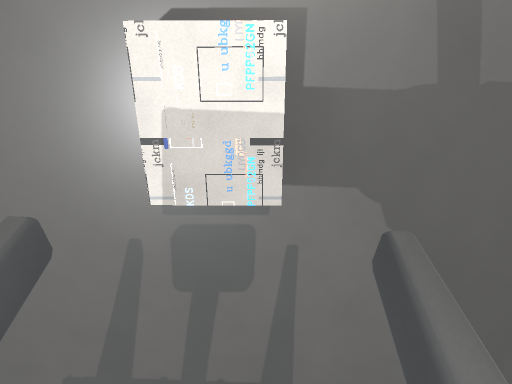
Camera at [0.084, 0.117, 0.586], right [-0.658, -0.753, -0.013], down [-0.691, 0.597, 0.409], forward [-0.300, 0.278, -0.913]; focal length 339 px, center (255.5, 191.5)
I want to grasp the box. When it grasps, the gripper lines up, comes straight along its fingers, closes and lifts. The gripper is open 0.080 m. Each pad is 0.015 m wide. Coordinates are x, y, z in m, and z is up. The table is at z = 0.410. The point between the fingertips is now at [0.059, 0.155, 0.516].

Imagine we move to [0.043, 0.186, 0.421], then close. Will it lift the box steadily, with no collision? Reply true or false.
false

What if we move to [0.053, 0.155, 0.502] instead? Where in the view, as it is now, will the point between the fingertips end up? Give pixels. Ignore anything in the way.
[231, 225]

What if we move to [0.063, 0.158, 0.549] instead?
[149, 346]
